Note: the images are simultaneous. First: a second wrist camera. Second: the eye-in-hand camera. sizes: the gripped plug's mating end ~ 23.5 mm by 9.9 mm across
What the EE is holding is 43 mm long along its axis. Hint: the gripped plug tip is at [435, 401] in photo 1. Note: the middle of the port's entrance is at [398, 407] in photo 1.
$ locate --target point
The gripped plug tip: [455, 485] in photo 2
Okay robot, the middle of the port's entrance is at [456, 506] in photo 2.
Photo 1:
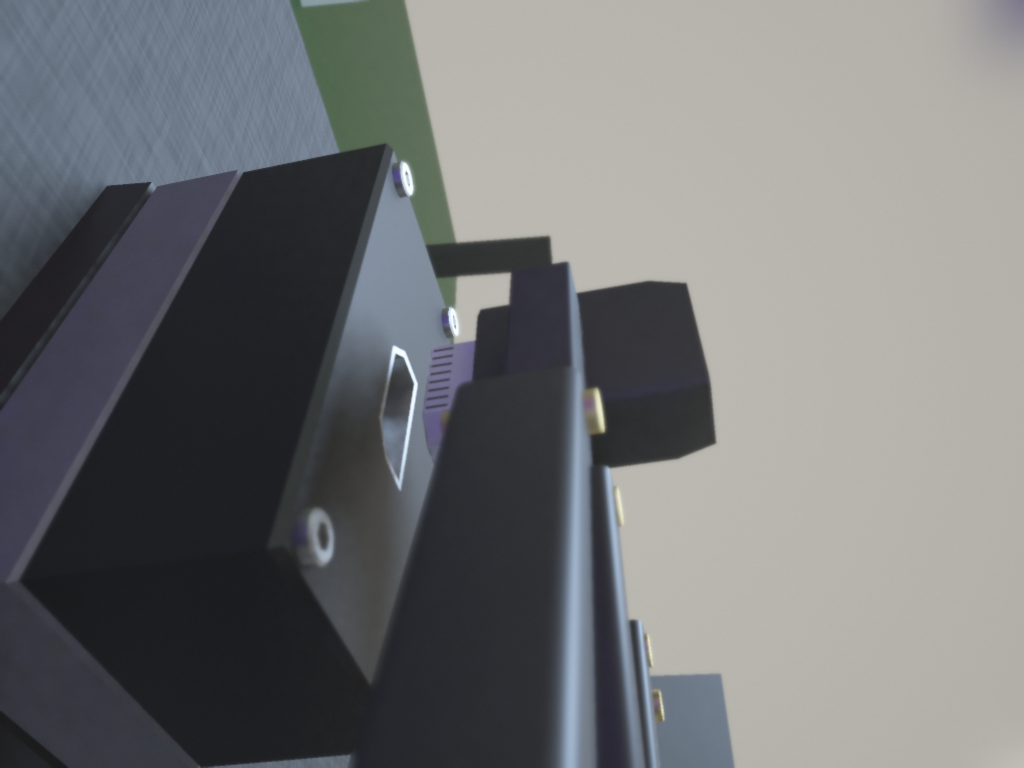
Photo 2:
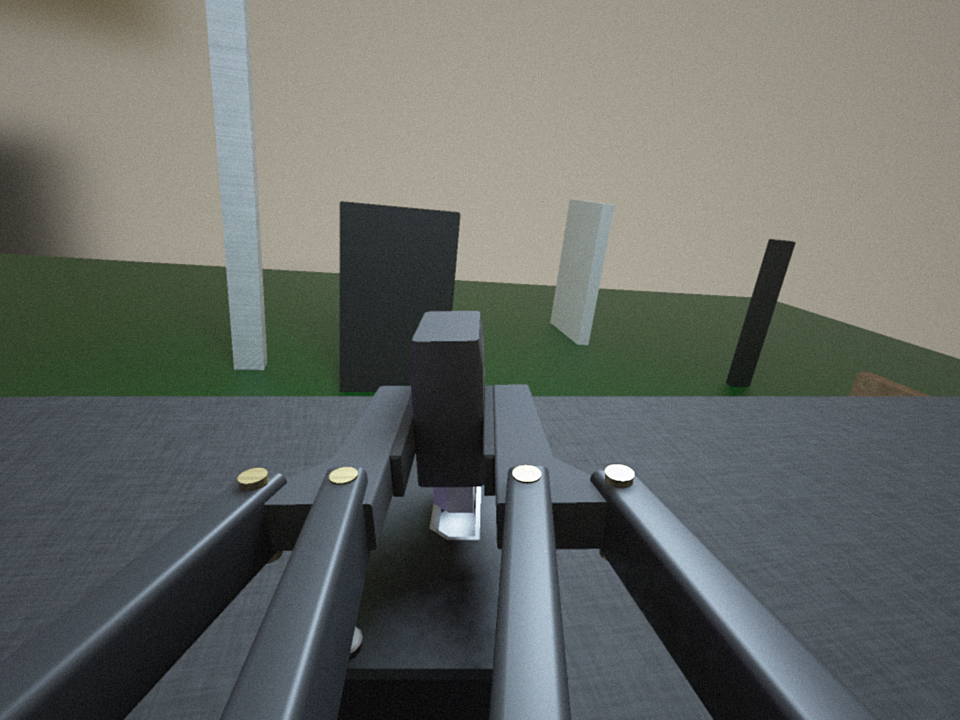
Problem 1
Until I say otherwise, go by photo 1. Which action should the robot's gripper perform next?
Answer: It's lined up and straight, so push it straight in.
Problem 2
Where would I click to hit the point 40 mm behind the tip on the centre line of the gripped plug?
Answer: [678, 363]
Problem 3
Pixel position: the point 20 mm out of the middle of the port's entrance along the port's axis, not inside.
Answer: [515, 389]
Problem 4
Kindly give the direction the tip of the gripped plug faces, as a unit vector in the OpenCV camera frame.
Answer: [-0.98, 0.15, 0.16]
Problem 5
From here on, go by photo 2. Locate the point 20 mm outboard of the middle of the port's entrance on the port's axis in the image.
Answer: [454, 439]
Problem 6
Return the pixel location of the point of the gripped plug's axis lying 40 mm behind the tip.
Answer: [449, 338]
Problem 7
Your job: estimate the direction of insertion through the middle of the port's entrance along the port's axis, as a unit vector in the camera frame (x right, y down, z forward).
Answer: [0.02, 0.94, 0.35]
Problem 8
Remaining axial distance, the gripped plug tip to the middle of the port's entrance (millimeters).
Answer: 6.4 mm
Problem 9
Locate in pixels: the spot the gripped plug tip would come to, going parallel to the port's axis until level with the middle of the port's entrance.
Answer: [456, 505]
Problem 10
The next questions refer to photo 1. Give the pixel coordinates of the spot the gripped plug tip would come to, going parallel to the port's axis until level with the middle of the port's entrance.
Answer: [398, 407]
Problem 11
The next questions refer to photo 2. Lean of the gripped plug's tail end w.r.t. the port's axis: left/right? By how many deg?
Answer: 0°
